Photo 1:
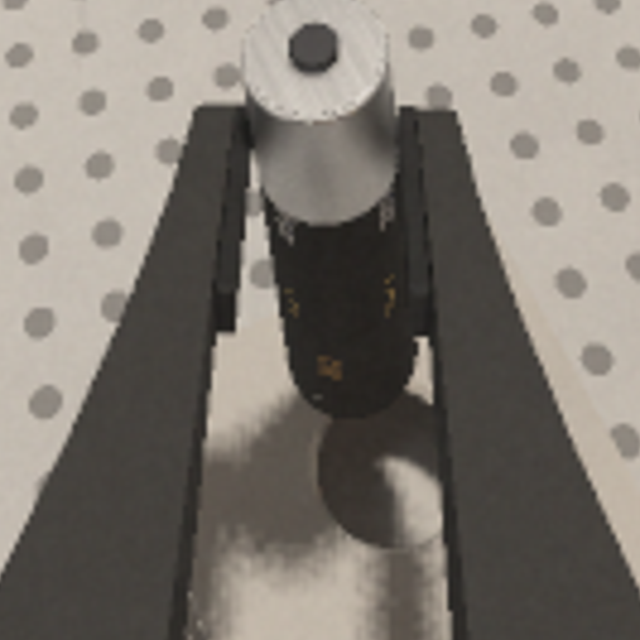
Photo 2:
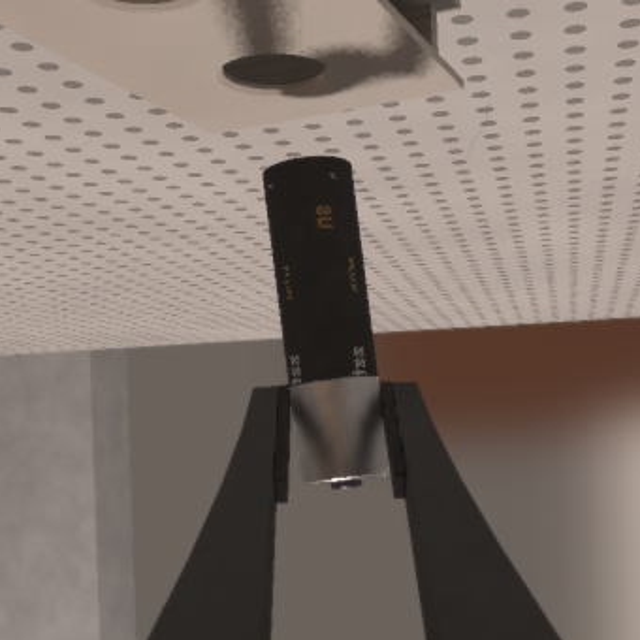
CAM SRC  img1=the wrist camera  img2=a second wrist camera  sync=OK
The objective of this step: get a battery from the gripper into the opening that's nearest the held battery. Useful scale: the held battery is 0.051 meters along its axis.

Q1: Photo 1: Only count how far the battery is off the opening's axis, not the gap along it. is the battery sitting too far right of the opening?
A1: no
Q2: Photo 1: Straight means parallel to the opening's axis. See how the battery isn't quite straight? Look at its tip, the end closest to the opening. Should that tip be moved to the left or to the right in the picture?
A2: Left
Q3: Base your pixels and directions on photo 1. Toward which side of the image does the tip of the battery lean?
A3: Right
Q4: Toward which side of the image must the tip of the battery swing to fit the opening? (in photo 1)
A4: Left
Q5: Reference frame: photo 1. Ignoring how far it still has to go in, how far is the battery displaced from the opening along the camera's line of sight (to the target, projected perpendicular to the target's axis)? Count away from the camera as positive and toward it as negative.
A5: +4.2 mm
